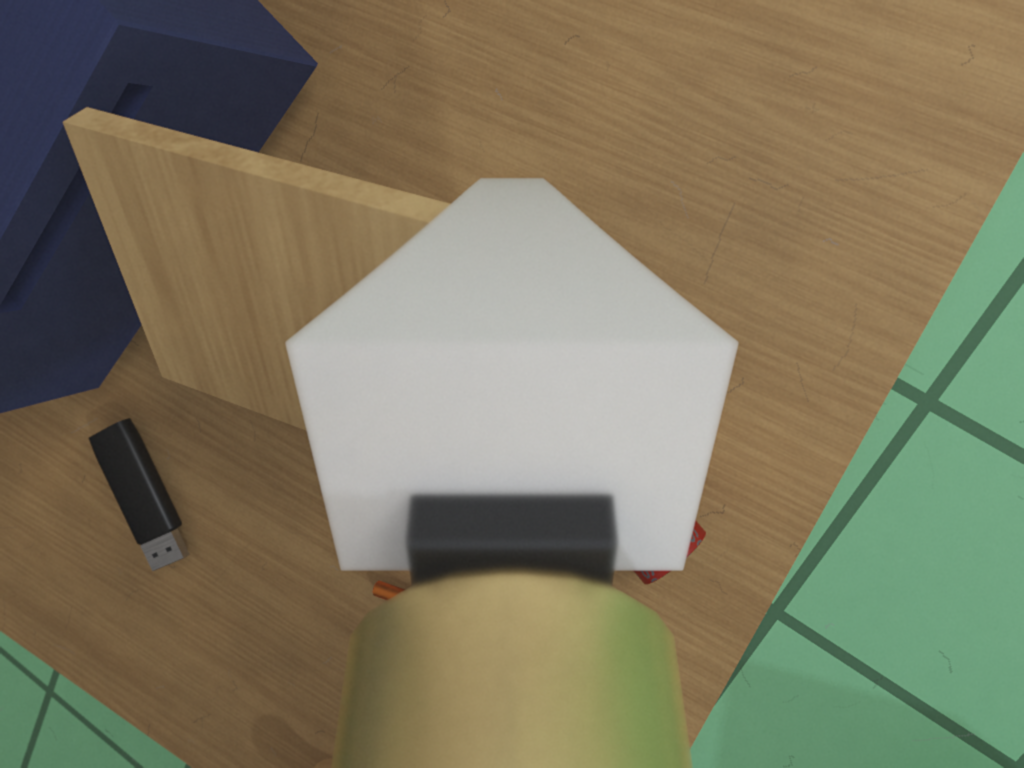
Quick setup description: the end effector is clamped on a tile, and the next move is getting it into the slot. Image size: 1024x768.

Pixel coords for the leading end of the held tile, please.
(128, 257)

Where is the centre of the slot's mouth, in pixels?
(69, 206)

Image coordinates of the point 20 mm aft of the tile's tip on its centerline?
(208, 283)

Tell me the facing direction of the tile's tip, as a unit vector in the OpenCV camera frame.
[-0.91, -0.30, 0.30]

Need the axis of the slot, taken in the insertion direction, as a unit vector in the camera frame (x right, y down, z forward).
[-0.68, -0.73, 0.12]

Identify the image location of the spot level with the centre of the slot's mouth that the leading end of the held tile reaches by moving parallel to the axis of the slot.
(74, 195)

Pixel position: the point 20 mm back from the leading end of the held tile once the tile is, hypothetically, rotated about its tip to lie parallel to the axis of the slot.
(191, 328)

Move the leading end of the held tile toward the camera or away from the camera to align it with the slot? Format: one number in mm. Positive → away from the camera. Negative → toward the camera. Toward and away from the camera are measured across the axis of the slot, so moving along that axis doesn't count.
2.1

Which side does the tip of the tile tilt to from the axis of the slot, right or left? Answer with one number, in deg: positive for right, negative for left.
-24

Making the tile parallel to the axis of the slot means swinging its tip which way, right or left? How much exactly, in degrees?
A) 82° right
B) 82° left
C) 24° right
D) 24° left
C

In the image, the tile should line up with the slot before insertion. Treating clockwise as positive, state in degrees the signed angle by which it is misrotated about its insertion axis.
-30°

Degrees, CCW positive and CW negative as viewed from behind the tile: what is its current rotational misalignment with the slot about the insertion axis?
30°

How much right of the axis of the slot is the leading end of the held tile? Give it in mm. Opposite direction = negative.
2.0

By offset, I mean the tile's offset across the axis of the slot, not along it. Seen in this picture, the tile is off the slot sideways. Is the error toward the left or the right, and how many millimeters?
Toward the right, 2.0 mm

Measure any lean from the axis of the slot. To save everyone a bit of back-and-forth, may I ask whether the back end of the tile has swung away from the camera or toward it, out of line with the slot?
Toward

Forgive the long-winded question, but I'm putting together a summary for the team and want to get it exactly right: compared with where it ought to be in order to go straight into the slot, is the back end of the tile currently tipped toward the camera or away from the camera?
Toward
